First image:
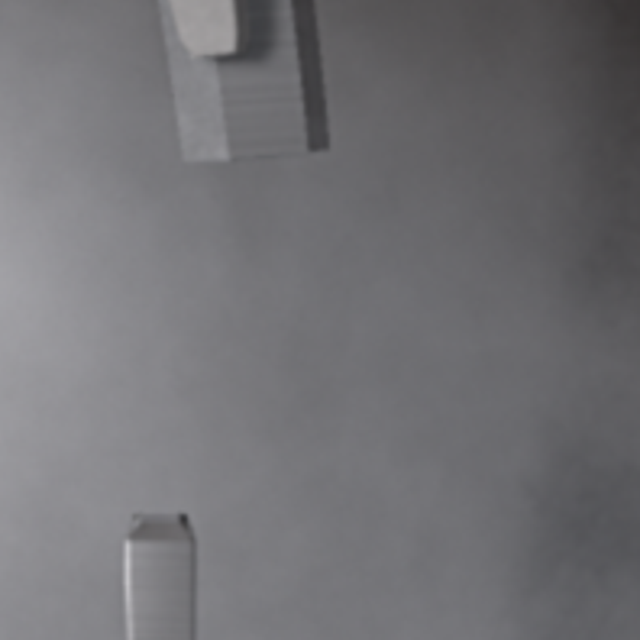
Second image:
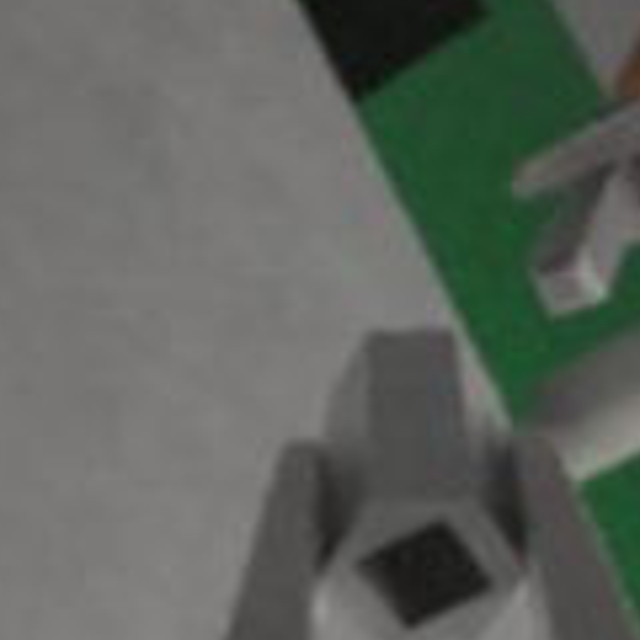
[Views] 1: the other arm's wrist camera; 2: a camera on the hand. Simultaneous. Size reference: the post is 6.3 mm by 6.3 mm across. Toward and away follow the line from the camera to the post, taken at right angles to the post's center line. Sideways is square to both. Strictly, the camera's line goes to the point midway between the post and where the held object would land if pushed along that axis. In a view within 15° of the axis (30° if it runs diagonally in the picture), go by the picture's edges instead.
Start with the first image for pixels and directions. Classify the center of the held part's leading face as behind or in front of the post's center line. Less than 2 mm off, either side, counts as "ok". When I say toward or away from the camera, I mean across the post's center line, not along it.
ok
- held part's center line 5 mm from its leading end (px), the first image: x=251, y=104
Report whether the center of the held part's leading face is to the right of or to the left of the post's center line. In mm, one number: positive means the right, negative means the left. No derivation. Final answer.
8.8
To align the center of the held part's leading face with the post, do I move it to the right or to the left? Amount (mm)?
8.8 mm left
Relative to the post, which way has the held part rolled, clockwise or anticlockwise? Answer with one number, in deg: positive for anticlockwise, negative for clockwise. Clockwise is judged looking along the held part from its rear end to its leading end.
1
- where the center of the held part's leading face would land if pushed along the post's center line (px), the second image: x=514, y=215
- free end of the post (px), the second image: x=563, y=286
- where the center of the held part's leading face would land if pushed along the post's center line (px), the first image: x=255, y=516
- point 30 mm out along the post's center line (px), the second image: x=490, y=452
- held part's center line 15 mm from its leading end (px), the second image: x=420, y=508
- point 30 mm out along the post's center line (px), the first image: x=156, y=192
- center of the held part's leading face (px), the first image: x=258, y=156
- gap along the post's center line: 34.0 mm
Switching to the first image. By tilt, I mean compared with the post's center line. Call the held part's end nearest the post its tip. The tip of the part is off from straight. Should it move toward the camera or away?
toward
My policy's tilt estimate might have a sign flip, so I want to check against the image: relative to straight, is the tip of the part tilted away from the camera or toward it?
The tip is tilted away from the camera.
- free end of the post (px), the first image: x=159, y=517
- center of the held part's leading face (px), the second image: x=413, y=393
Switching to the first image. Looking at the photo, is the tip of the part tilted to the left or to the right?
To the right.
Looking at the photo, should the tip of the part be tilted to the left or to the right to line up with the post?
To the left.
